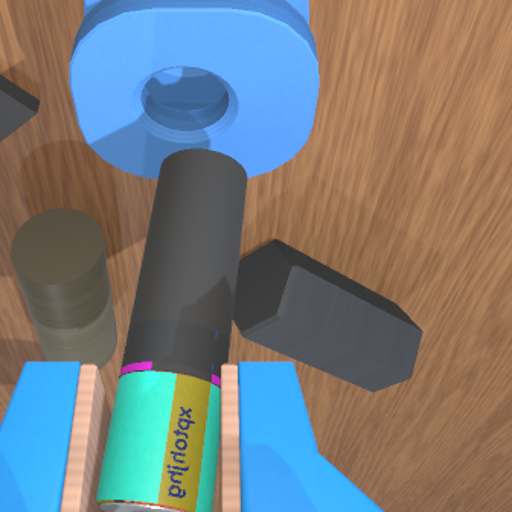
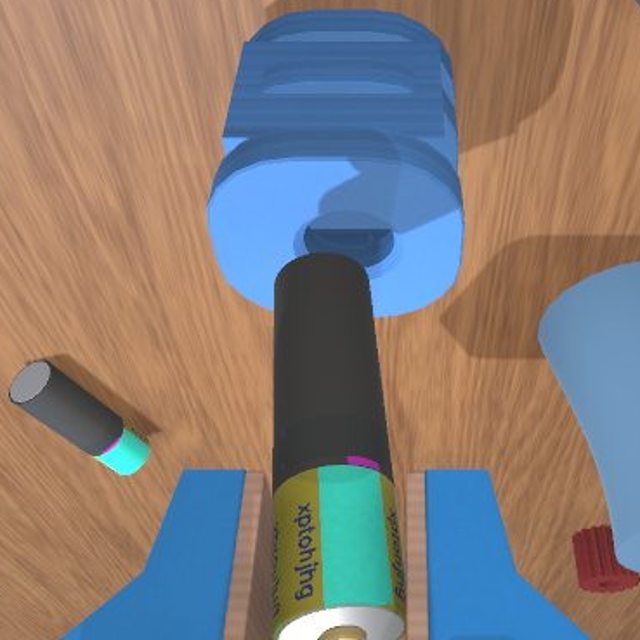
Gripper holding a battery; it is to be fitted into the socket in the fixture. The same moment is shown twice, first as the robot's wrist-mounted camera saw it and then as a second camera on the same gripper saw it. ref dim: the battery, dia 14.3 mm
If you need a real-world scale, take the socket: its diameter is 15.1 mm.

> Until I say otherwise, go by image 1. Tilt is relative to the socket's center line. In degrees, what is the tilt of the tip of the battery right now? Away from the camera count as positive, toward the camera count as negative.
-7°

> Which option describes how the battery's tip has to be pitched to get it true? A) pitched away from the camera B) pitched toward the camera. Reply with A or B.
A

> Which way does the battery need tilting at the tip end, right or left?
Left

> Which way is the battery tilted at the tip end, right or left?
Right

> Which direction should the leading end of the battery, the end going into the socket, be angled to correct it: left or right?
left

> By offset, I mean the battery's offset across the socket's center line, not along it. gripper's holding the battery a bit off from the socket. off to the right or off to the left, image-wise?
to the right

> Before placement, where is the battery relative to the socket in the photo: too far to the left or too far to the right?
It's too far to the right.

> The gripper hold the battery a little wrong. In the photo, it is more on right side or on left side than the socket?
Right side

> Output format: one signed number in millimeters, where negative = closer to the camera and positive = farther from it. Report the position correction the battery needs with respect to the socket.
-4.1

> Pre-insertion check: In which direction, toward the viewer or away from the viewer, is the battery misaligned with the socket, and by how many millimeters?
Away from the viewer, 4.1 mm

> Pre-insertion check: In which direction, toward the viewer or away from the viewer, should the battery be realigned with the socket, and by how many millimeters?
Toward the viewer, 4.1 mm
